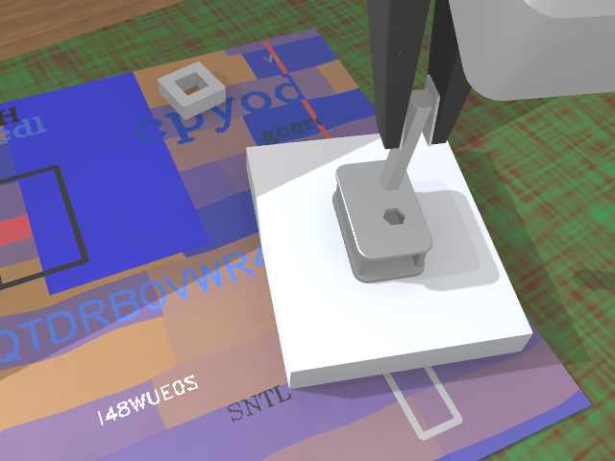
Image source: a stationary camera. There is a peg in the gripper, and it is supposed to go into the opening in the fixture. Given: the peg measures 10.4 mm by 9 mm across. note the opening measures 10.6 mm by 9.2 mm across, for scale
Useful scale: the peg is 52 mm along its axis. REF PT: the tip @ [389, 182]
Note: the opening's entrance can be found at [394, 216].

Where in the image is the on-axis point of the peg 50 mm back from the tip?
[420, 102]

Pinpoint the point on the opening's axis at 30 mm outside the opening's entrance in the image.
[405, 171]

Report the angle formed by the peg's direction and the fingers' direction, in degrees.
12°

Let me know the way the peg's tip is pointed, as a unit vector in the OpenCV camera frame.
[-0.12, 0.52, 0.84]

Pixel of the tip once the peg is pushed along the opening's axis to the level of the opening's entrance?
[383, 211]

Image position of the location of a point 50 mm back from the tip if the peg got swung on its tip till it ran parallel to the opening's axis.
[410, 92]

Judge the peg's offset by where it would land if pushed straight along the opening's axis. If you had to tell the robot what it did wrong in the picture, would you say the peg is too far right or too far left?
I'd say it's too far left.

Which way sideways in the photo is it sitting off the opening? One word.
left

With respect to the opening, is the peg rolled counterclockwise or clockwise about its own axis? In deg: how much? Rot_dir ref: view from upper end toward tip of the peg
clockwise, 2°

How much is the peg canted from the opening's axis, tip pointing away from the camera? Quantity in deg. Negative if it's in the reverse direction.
4

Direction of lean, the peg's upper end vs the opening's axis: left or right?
right

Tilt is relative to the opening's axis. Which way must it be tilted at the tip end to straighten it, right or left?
right

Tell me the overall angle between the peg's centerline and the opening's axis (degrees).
7°
